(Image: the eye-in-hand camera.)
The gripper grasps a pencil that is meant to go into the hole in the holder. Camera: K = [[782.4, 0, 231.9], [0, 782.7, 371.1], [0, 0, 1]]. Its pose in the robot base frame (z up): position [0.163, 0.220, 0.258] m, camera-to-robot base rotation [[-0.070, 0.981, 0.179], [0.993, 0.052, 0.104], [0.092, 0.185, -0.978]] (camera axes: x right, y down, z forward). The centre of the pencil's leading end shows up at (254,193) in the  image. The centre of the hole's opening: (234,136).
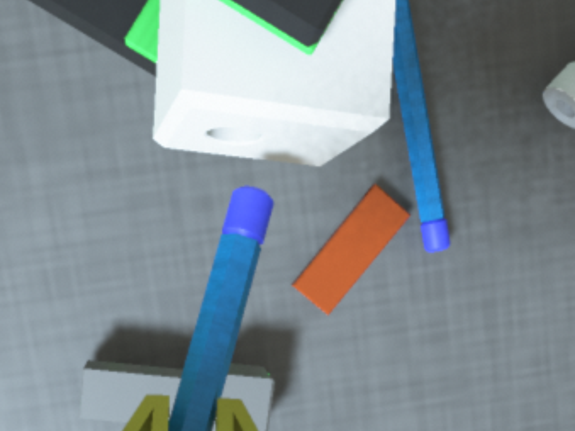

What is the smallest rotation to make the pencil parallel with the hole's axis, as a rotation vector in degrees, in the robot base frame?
[-2, 9, 13]

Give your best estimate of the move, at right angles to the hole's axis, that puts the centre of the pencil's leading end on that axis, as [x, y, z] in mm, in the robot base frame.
[-0.4, -4.8, 2.3]

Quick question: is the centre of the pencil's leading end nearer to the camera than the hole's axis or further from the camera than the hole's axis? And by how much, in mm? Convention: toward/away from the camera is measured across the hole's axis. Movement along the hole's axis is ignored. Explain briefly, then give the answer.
Leading end at (254,193), hole at (234,136)
Gap along the axis ≈ 10.1 mm
Pushed straight in, it lands at (257,141)
Its miss has a component of 4.3 px further from the camera
Scale that way ≈ 1.5 px/mm
Offset = 4.3 / 1.5 = 2.9 mm
So: 2.9 mm further

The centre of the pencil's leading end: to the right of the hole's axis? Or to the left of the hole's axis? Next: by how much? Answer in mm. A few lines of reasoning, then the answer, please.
Leading end at (254,193), hole at (234,136)
Gap along the axis ≈ 10.1 mm
Pushed straight in, it lands at (257,141)
Its miss has a component of 23.5 px to the right
Scale that way ≈ 5.2 px/mm
Offset = 23.5 / 5.2 = 4.5 mm
So: 4.5 mm right

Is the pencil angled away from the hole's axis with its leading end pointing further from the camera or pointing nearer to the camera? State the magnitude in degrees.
11 degrees further

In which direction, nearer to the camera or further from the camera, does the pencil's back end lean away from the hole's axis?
Nearer

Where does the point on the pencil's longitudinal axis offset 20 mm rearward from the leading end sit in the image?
(228,289)

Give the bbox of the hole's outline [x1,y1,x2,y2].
[206, 127, 261, 144]

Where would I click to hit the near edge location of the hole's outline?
(234,127)

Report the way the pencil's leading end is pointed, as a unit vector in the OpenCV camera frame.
[0.26, -0.95, 0.18]

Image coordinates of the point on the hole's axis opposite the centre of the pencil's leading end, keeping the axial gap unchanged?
(231,189)

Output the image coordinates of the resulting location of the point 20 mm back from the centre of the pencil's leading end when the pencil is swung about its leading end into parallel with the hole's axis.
(249,296)
